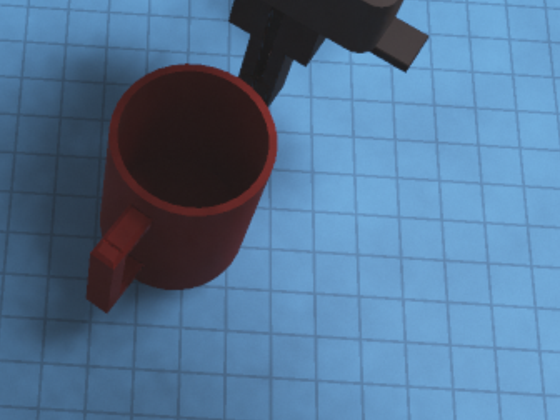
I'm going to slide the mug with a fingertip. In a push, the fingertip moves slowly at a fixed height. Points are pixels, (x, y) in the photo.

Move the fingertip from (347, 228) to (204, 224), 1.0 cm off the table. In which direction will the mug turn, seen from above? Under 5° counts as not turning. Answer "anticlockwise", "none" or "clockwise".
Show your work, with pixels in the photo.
In the photo, it goes mostly left.
The center of mass is at (172, 198). Projected to the push's height, it's at (166, 223).
The push's line passes through the center of mass.
Pushing left, through the center of mass, slides it with almost no turn.
Answer: none
